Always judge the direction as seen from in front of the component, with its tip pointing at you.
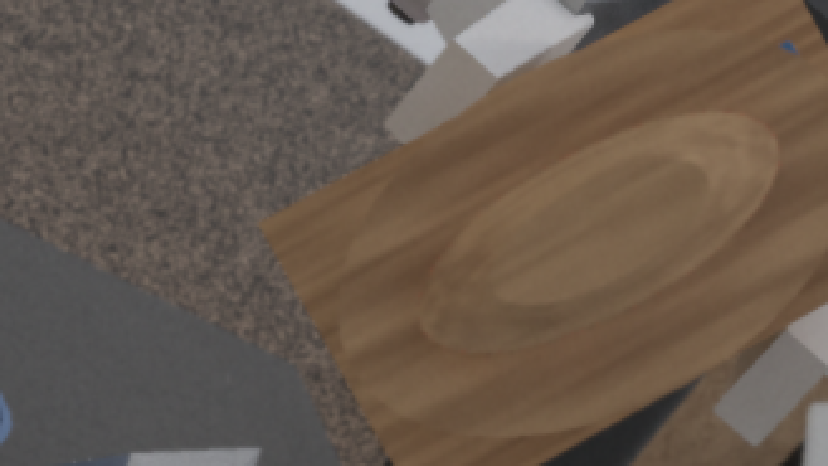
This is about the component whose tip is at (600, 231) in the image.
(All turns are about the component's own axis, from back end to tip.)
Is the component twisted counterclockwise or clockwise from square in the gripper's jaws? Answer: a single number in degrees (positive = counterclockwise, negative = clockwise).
-20
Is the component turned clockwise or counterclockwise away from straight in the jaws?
Clockwise
